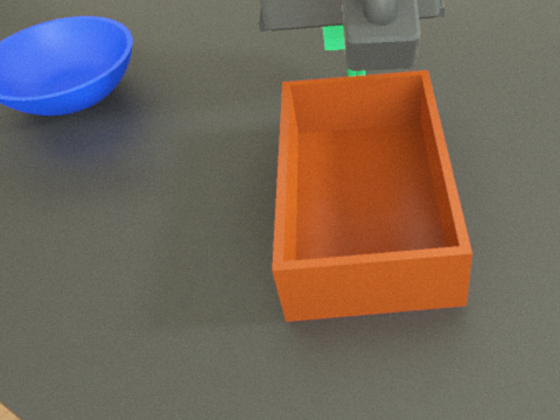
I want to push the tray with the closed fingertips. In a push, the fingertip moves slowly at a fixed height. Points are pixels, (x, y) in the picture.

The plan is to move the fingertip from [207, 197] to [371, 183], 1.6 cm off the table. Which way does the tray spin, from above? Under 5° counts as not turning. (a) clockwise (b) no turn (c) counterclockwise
b

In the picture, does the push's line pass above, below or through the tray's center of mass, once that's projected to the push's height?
Through it
